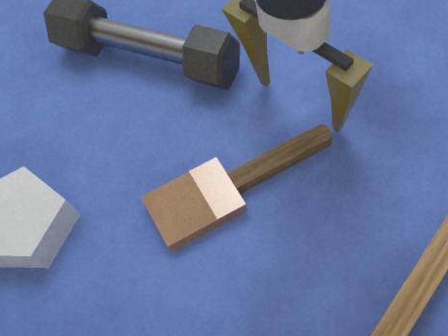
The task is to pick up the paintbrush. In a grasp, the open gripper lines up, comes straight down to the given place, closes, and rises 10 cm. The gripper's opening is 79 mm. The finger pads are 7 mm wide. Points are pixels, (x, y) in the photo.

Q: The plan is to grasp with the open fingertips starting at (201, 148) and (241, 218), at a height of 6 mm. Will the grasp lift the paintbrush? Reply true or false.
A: true
